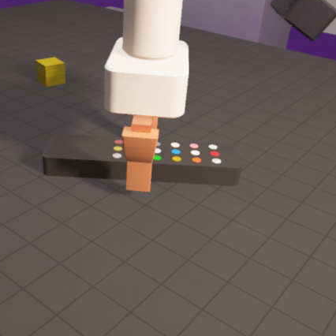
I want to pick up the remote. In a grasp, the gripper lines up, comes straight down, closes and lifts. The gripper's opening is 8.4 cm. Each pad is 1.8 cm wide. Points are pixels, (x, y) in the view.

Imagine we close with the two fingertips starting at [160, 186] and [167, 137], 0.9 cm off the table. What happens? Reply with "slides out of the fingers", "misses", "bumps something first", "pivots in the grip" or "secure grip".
secure grip
